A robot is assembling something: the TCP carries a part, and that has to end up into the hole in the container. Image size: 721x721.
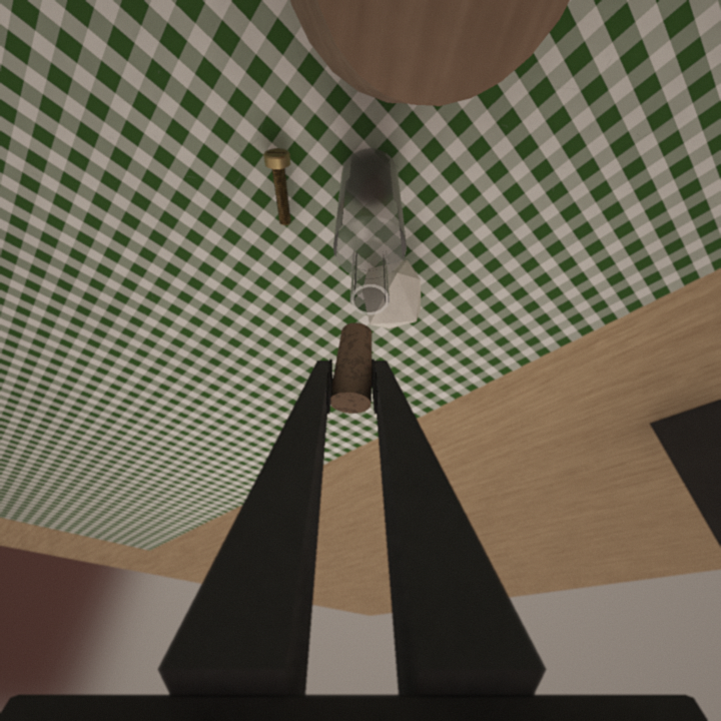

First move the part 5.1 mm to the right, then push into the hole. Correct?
Not yet. Tilt the part's tail end 3° to the right and 5° toward the viewer, pivoting on its tip. Then make that move, and push it straight in.

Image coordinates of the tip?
[356, 333]

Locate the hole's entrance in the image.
[369, 300]

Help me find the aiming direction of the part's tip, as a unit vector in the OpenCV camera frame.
[0.08, -0.80, 0.60]

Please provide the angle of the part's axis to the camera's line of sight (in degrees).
49°

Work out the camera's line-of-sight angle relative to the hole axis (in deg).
39°

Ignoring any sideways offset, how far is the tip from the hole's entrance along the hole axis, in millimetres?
20.0 mm

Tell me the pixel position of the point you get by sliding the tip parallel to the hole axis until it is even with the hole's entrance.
[357, 299]

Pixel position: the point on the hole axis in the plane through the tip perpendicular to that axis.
[370, 333]

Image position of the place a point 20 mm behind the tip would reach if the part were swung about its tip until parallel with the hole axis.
[355, 373]
